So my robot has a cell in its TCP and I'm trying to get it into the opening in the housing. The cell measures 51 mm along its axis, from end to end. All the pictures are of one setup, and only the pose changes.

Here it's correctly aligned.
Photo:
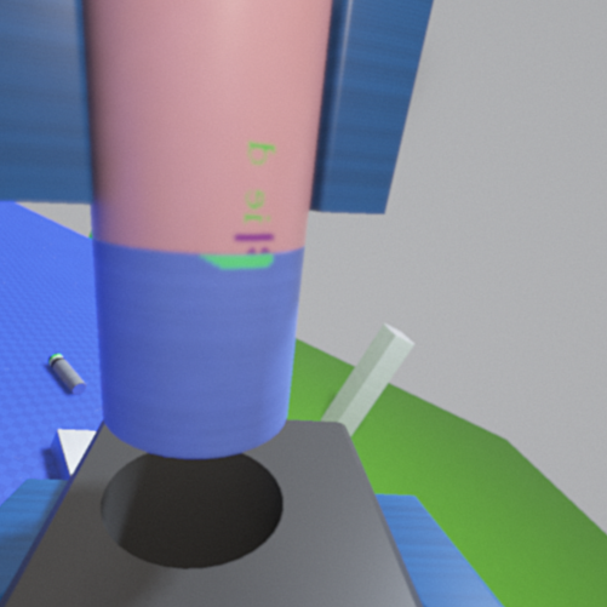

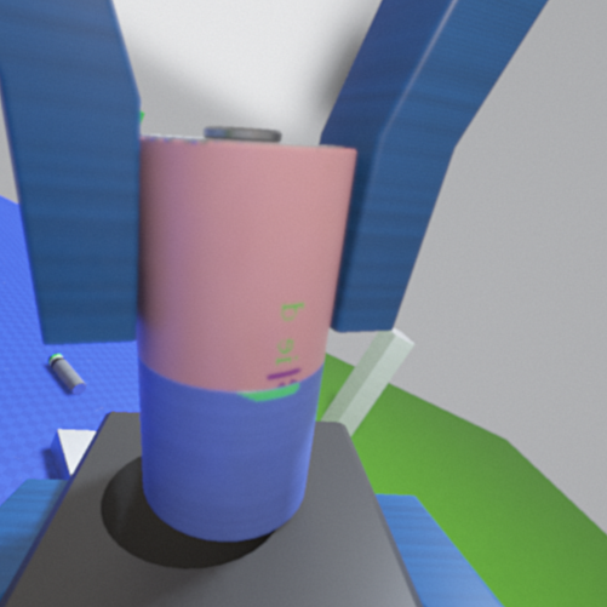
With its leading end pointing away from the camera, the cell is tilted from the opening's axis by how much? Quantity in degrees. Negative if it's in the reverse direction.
4
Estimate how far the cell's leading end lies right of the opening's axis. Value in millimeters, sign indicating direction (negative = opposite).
4.7
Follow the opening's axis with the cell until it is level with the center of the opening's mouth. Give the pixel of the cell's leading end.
(224, 482)
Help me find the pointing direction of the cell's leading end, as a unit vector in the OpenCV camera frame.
[-0.06, 0.91, 0.42]

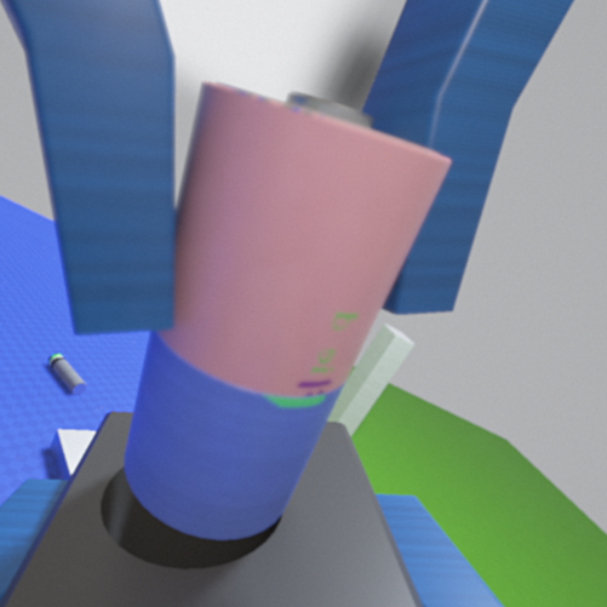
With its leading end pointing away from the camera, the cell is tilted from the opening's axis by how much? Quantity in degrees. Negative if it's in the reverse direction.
9
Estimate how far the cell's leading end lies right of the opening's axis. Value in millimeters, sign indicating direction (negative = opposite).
2.2
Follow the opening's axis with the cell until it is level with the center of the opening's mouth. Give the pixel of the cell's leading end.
(208, 491)
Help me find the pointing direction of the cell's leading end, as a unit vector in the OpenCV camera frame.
[-0.27, 0.84, 0.47]

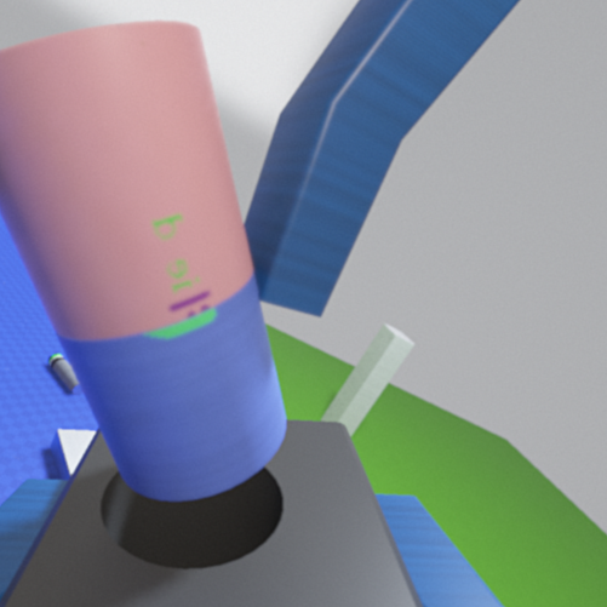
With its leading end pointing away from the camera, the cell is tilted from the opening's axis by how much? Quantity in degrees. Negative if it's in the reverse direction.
6
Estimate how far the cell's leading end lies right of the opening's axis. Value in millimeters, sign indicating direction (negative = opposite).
1.0
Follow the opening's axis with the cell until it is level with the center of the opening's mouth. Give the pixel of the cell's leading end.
(201, 486)
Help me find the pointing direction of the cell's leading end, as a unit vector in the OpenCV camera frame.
[0.22, 0.87, 0.45]

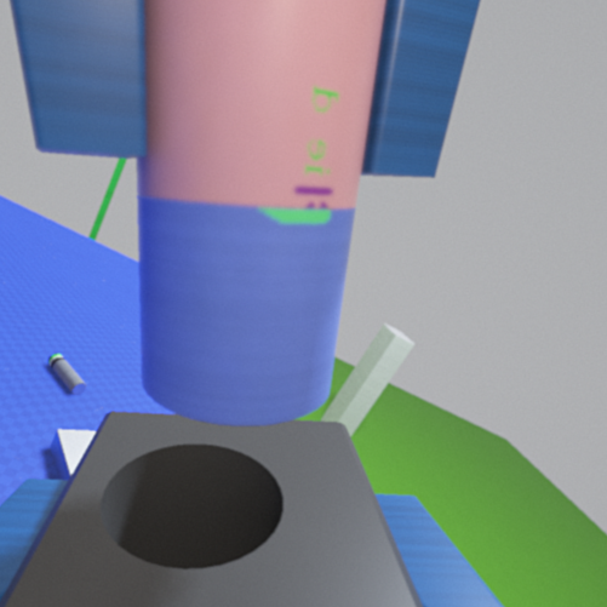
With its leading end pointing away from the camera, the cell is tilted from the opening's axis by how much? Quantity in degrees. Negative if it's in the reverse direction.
0
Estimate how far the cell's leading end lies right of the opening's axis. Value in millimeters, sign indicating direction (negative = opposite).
5.4
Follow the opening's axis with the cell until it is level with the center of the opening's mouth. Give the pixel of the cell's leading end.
(229, 496)
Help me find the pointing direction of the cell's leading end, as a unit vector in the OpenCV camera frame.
[-0.06, 0.93, 0.35]

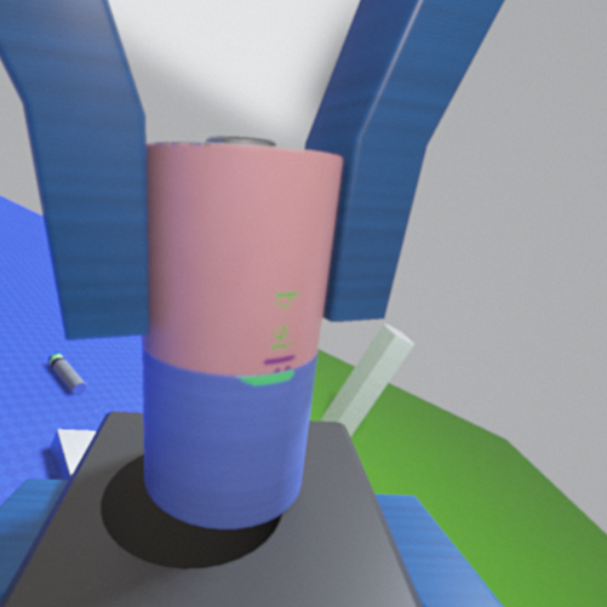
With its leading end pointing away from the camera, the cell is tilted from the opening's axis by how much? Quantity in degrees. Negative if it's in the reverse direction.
0
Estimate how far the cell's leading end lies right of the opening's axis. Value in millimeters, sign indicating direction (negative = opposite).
4.6
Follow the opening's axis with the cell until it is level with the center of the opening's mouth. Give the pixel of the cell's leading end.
(223, 473)
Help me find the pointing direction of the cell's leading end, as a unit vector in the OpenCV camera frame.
[-0.06, 0.93, 0.35]

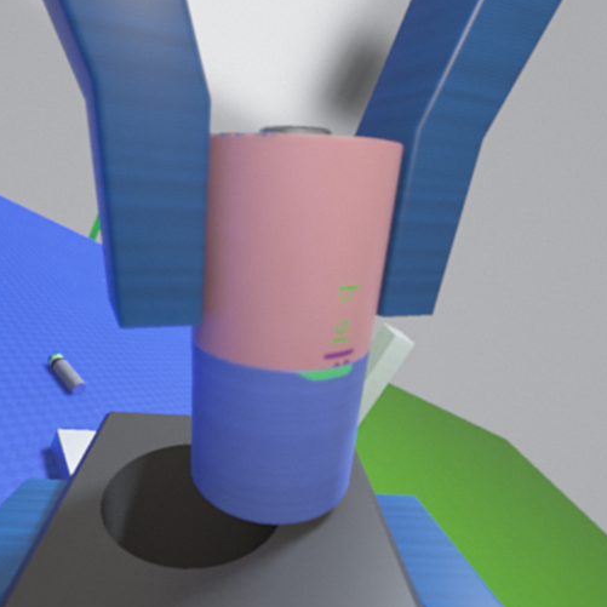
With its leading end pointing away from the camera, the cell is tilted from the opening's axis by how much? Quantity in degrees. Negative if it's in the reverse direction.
1
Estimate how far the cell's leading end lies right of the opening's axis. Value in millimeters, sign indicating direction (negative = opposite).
11.8
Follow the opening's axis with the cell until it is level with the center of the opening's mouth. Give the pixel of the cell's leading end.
(268, 475)
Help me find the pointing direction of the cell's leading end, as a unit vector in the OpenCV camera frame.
[-0.04, 0.93, 0.37]

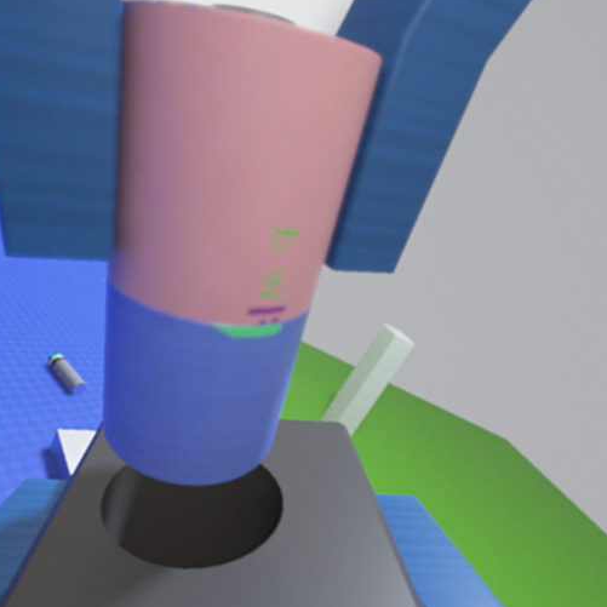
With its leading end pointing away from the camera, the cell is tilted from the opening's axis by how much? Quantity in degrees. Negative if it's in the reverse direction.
10
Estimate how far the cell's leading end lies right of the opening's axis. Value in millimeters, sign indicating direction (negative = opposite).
-0.9
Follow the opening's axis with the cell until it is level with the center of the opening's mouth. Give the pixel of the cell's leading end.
(188, 481)
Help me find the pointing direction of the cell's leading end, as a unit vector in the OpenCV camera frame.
[-0.18, 0.85, 0.49]
